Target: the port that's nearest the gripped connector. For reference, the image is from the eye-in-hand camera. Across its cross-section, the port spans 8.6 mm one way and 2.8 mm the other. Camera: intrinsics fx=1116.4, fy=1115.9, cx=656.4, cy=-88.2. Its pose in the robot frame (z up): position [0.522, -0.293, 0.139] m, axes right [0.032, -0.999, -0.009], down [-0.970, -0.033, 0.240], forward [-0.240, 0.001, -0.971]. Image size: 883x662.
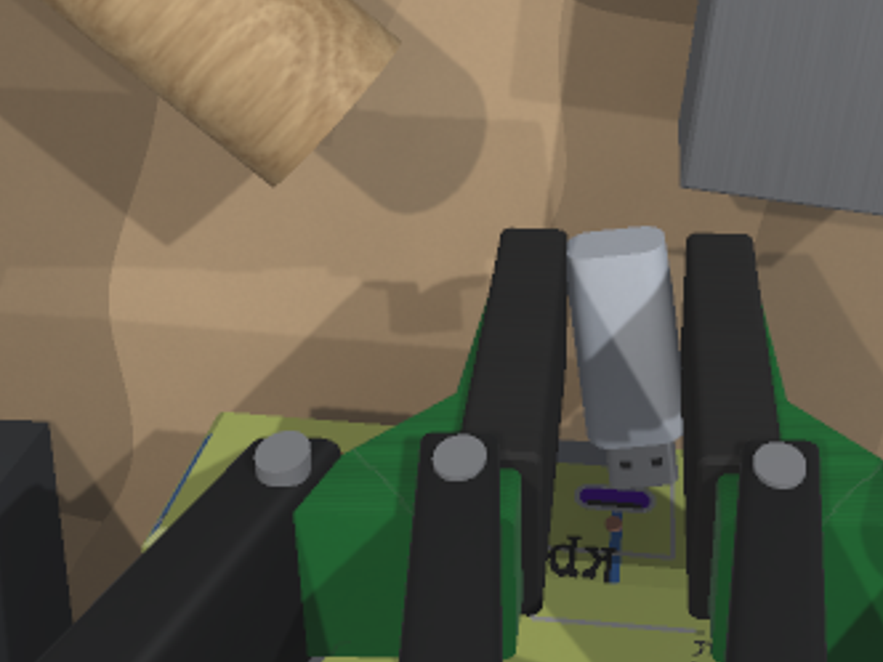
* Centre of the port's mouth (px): (615, 498)
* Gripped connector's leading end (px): (644, 482)
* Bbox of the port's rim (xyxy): [579, 487, 650, 509]
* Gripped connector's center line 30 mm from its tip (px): (615, 247)
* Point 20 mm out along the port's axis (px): (628, 352)
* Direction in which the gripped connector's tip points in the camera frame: [0.11, 0.98, 0.16]
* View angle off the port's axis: 48°
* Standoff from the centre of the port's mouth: 0.25 cm
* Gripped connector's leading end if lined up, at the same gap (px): (616, 480)
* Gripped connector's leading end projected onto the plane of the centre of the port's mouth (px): (642, 499)
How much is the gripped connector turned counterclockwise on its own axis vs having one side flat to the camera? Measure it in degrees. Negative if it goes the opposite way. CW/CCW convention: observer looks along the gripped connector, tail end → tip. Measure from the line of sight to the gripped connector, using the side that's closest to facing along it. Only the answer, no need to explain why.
-5
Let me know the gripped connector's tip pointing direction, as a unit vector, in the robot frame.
[-0.99, -0.14, 0.08]
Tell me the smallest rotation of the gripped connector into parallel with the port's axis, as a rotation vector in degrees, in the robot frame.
[0, -5, -11]
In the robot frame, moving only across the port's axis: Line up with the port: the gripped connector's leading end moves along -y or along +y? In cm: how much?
+y, 0.33 cm
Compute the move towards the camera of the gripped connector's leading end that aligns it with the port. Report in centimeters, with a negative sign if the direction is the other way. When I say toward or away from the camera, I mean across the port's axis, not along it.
+0.03
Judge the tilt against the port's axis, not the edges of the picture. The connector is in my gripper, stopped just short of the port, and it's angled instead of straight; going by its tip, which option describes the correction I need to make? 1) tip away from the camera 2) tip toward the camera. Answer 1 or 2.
1
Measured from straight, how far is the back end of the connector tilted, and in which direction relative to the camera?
4°, away from the camera
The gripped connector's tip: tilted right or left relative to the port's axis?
Right
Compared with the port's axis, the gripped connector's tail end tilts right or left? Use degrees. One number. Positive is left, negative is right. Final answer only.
+12
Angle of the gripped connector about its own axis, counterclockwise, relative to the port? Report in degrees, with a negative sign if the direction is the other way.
0
